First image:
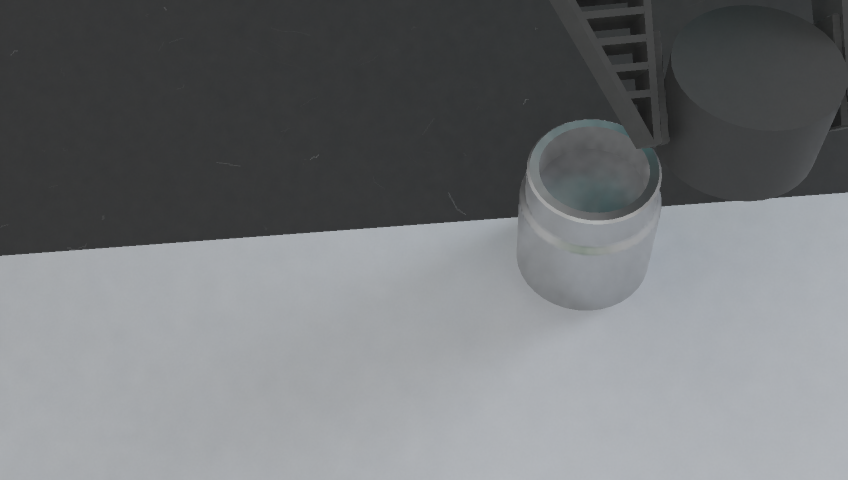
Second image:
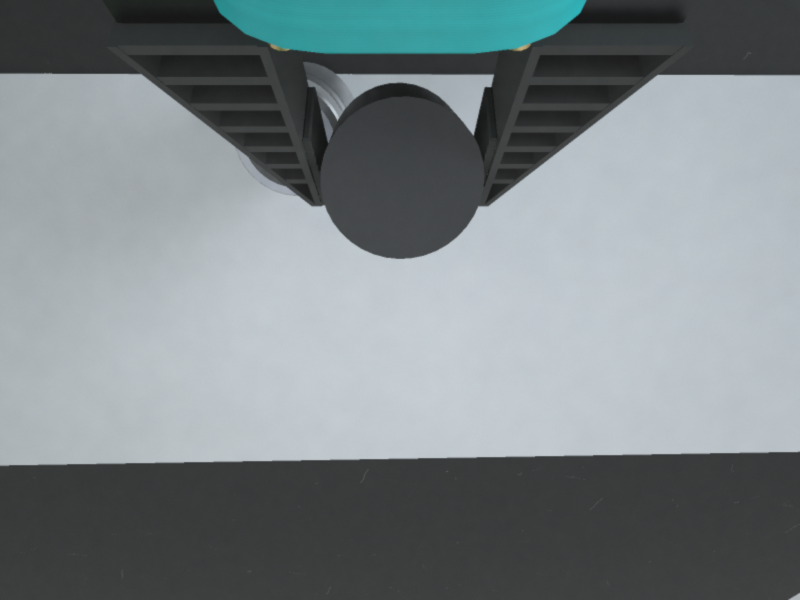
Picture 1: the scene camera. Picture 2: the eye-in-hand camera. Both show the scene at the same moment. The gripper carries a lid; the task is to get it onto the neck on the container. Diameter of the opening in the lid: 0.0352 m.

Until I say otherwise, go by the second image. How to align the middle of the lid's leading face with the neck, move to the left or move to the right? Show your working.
Leading end at (398, 157), neck at (289, 142)
Gap along the axis ≈ 10.1 mm
Pushed straight on, it lands at (397, 148)
Its miss has a component of 107.7 px to the right
Scale that way ≈ 3.28 px/mm
Offset = 107.7 / 3.28 = 32.8 mm
Answer: Left

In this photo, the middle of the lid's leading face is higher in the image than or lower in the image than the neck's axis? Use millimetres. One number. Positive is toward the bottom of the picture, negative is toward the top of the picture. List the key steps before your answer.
Leading end at (398, 157), neck at (289, 142)
Gap along the axis ≈ 10.1 mm
Pushed straight on, it lands at (397, 148)
Its miss has a component of 7.2 px toward the bottom of the picture
Scale that way ≈ 3.4 px/mm
Offset = 7.2 / 3.4 = 2.1 mm
Answer: 2.1

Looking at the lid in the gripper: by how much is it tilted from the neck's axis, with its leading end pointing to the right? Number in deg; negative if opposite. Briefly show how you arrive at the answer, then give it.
Leading end at (398, 157)
20 mm back along its center line: (401, 179)
If it were straight, that would be at (399, 179)
The difference has a component of 2.1 px to the right
At about 4.04 px/mm, that's 2.1 / 4.04 = 0.5 mm
Its rear end leans asin(0.5 / 20) = 1° that way, so its leading end points to the left
Answer: -1

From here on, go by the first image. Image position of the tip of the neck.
(594, 168)

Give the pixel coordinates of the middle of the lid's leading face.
(733, 138)

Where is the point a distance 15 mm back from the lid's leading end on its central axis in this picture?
(748, 96)

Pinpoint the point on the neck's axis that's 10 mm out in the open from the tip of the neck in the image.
(597, 142)

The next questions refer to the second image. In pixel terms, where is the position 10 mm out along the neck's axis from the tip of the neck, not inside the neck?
(282, 150)

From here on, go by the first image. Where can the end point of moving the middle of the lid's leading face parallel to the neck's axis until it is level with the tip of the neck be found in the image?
(725, 164)
